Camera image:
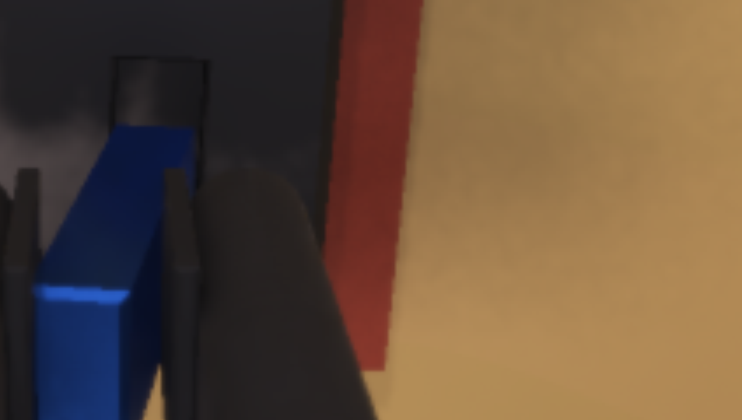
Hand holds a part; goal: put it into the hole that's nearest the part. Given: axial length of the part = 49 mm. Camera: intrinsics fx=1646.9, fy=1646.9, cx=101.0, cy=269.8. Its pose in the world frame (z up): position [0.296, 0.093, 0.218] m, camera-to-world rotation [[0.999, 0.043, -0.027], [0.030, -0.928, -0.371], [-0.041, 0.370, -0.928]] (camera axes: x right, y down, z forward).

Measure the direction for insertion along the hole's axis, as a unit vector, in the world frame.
[0.00, 0.00, -1.00]
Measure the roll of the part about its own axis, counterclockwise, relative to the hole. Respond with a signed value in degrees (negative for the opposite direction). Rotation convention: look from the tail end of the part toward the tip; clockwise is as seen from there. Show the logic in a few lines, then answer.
Across its tip, its midline runs from (124, 191) to (187, 195)
Matched to the hole, that would run from (124, 190) to (187, 196)
So it's rolled about 2° counterclockwise
Final answer: 2
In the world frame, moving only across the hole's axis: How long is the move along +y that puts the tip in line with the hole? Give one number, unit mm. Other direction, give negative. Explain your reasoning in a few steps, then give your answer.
Move right ≈ 0.0 mm, along [1.00, 0.01, 0.00]
Move to the far side ≈ -1.4 mm, along [0.01, -1.00, 0.00]
y: 0.0 × 0.01 + -1.4 × -1.0 = 1.4 mm
Final answer: 1.4
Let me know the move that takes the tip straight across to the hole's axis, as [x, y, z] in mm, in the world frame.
[0.0, 1.4, 0.0]
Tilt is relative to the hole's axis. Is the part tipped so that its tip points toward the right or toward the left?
Its tip points toward the right.
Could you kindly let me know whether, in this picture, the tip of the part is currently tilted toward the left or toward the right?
The tip is tilted toward the right.
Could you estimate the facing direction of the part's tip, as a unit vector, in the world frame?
[0.13, 0.01, -0.99]
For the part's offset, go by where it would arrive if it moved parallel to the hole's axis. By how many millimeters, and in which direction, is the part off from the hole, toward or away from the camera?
1.4 mm away from the camera
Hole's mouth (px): (157, 135)
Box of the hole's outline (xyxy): [110, 59, 206, 208]
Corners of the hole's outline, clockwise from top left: (115, 59), (206, 63), (198, 208), (110, 205)
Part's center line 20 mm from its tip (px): (128, 258)
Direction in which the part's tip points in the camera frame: [0.17, -0.37, 0.91]
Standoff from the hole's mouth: 17.8 mm
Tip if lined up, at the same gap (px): (156, 181)
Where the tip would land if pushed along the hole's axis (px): (157, 146)
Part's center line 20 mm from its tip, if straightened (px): (153, 257)
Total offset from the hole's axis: 1.4 mm
